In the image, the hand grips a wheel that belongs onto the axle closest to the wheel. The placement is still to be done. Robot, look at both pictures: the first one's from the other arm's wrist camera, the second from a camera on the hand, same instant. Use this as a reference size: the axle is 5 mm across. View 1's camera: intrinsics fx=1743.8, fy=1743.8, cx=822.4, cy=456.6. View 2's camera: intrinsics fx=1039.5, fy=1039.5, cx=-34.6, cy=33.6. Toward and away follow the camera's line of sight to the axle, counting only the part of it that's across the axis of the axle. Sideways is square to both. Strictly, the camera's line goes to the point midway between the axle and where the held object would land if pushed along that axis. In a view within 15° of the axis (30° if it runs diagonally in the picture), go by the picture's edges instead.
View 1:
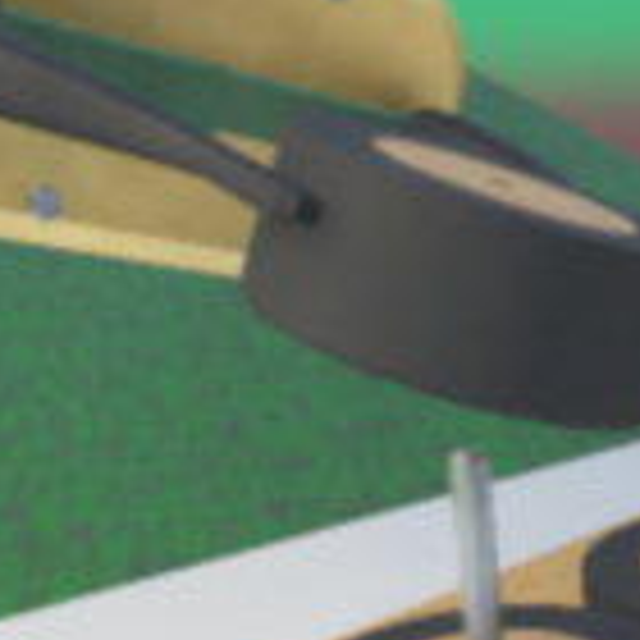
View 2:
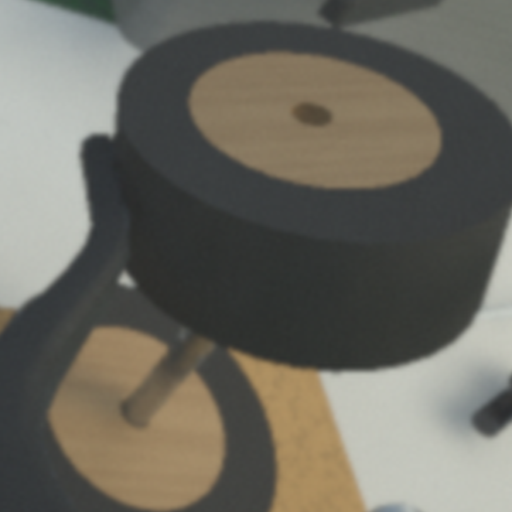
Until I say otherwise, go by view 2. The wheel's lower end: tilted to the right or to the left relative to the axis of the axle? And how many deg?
21.4° right
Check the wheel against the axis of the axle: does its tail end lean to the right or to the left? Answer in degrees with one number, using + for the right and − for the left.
-21.4
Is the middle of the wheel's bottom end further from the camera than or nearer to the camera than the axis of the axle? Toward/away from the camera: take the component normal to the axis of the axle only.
Further
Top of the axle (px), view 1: (468, 450)
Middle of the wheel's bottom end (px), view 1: (454, 353)
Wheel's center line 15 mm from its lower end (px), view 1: (492, 234)
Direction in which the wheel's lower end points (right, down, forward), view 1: [-0.34, 0.92, 0.19]
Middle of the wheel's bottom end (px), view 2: (287, 237)
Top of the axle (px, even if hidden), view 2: (222, 310)
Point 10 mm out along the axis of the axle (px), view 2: (255, 272)
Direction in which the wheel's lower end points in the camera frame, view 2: [0.00, 0.87, 0.49]
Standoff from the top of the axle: 1.40 cm
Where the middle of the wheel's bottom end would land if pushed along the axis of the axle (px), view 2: (241, 291)
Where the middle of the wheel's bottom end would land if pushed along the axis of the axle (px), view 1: (464, 463)
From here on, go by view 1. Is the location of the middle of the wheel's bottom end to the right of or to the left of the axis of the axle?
Left
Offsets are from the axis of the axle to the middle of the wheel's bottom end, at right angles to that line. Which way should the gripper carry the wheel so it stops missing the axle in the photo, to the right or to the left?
It should carry it to the right.
